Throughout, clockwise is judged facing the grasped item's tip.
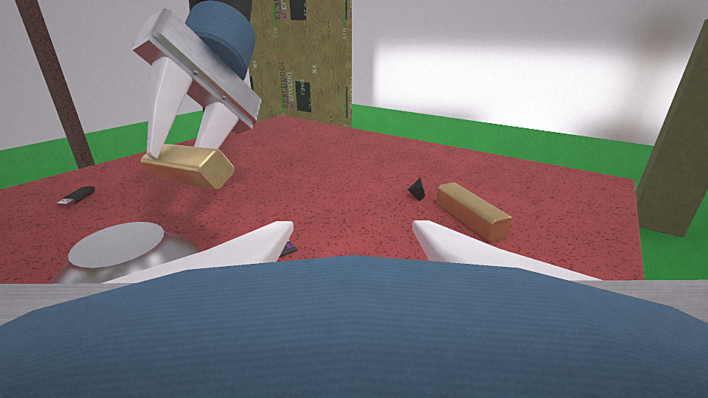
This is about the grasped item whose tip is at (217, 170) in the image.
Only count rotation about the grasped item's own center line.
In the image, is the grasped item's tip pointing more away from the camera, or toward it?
Toward
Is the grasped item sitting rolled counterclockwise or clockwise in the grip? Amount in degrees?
Clockwise, 14°
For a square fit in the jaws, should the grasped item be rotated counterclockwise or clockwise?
Counterclockwise
